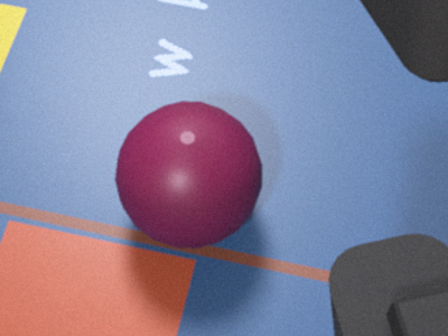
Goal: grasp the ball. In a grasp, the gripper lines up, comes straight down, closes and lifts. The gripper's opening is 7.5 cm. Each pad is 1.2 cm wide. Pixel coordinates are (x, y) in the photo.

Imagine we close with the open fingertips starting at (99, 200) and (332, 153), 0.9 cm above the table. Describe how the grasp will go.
It's held firmly, and lifts cleanly.
